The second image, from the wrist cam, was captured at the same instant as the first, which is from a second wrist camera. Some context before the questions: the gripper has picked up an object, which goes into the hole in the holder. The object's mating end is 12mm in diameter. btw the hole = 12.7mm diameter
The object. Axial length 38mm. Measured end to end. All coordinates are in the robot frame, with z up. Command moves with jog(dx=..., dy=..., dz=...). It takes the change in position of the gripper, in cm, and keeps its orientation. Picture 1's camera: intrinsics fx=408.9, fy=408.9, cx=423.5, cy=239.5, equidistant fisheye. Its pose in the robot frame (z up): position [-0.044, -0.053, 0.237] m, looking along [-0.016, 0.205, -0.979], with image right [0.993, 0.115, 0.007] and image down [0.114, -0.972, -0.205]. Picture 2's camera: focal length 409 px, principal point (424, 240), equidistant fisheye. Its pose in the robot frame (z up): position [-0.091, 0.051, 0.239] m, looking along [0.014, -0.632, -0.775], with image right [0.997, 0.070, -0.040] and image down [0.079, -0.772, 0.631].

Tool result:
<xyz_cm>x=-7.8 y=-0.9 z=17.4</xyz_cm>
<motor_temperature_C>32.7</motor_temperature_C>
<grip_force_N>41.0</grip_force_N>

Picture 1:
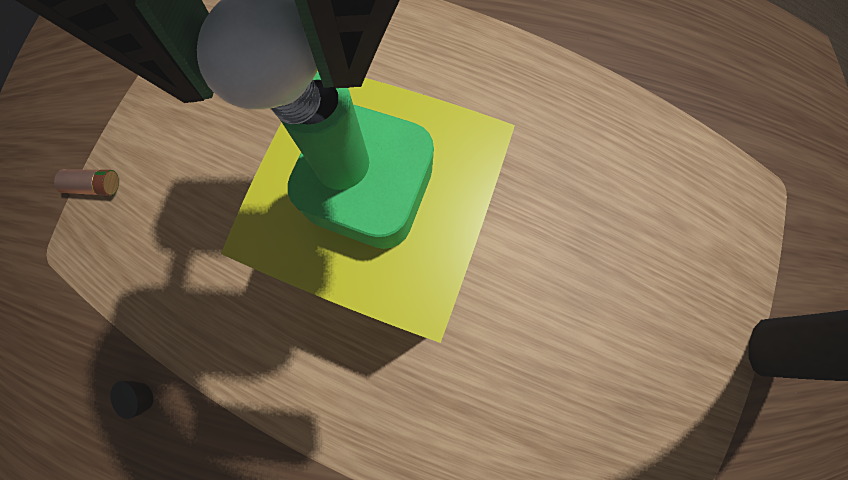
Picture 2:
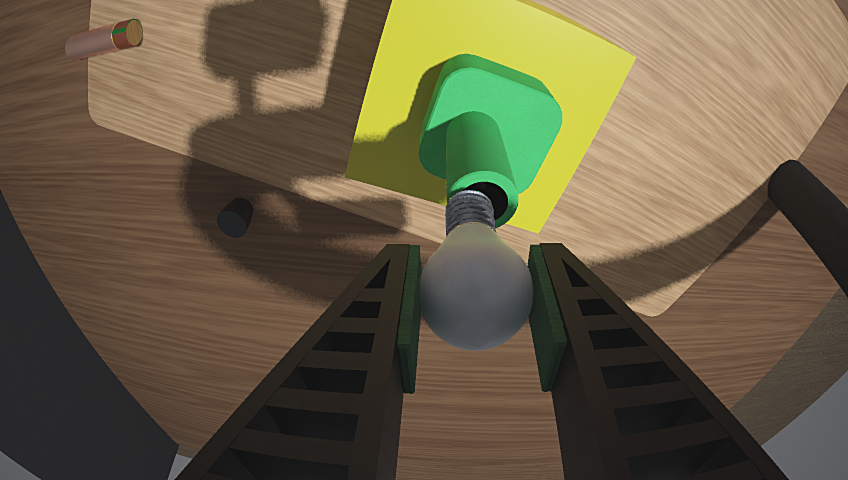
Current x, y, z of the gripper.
x=-7.8 y=-0.9 z=17.4
